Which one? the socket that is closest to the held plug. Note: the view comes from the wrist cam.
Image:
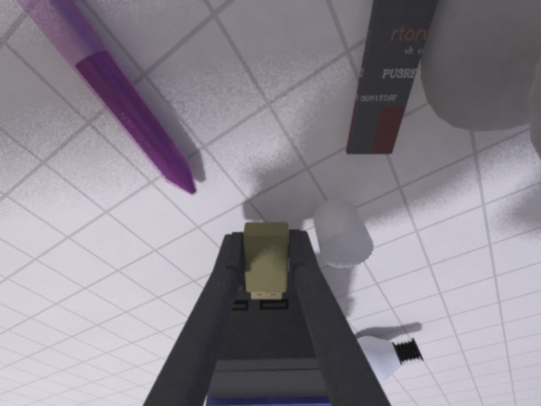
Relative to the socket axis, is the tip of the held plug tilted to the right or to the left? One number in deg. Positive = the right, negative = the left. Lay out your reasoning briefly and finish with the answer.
Tip at (266, 294)
30 mm back along its center line: (266, 248)
If it were straight, that would be at (262, 254)
The difference has a component of 4.3 px to the right
At about 2.16 px/mm, that's 4.3 / 2.16 = 2.0 mm
Its rear end leans asin(2.0 / 30) = 4° that way, so its tip points to the left
Answer: -4
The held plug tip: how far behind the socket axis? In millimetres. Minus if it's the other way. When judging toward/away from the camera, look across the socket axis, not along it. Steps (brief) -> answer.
Tip at (266, 294), socket at (274, 304)
Gap along the axis ≈ 11.3 mm
Pushed straight in, it lands at (267, 306)
Its miss has a component of 1.9 px toward the viewer
Scale that way ≈ 1.65 px/mm
Offset = 1.9 / 1.65 = 1.2 mm
Answer: -1.2
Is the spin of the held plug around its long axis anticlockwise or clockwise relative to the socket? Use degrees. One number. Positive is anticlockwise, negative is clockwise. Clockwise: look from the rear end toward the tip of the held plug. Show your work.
Across its tip, its midline runs from (251, 294) to (281, 294)
Matched to the socket, that would run from (251, 294) to (281, 294)
So it's rolled about 0°
Answer: 0
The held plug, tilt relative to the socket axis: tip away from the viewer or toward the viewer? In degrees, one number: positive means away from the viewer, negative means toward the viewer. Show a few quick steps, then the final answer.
If it were straight, the held plug would be seen about 35° from end-on
It's seen about 42° from end-on
Its rear end leans 42 - 35 = 7° away from the viewer, so its tip points toward the viewer
Answer: -7
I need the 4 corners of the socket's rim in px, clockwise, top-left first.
(259, 299), (288, 298), (289, 309), (259, 310)
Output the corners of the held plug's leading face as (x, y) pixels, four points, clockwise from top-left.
(251, 289), (281, 289), (281, 299), (251, 299)
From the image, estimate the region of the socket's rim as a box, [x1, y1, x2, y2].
[259, 298, 289, 310]
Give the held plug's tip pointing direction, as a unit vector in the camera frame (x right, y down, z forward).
[-0.01, 0.89, 0.46]
